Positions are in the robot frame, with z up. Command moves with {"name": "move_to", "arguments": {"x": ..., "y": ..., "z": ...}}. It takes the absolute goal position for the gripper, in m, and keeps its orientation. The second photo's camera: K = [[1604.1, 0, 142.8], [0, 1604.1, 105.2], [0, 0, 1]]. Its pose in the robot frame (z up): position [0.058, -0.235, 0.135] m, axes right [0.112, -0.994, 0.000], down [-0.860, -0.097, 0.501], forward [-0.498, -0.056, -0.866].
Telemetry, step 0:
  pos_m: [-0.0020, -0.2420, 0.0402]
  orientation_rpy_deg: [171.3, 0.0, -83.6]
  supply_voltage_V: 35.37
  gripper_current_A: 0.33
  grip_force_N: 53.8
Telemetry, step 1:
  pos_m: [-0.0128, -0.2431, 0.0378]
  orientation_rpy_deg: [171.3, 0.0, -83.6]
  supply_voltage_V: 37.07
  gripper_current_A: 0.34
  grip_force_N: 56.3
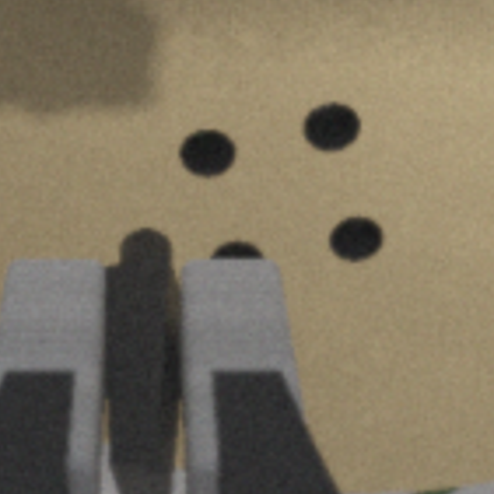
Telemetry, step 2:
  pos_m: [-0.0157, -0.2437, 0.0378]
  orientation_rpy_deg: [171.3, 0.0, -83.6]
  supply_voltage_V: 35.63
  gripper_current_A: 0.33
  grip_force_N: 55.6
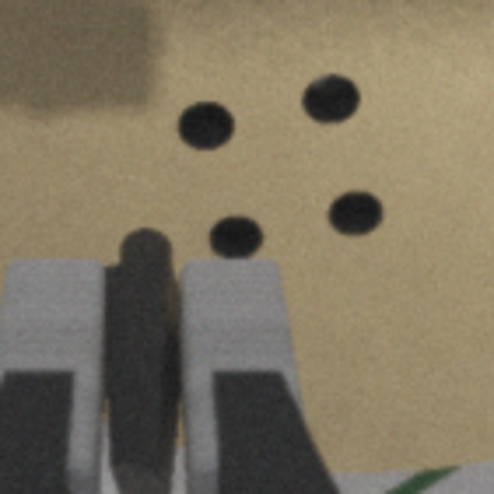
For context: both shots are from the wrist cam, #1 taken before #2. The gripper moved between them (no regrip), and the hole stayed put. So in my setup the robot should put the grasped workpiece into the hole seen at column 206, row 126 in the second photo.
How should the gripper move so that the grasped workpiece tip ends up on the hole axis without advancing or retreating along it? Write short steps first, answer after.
Now at [-0.0157, -0.2437, 0.0378]
Move by [-0.0006, -0.0057, 0.0000]
x: -0.0157 - 0.0006 = -0.0163
y: -0.2437 - 0.0057 = -0.2494
z: 0.0378 + 0.0000 = 0.0378
So: {"name": "move_to", "arguments": {"x": -0.0163, "y": -0.2494, "z": 0.0378}}
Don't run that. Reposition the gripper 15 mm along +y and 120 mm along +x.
{"name": "move_to", "arguments": {"x": 0.1043, "y": -0.2287, "z": 0.0378}}
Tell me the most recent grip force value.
55.6 N
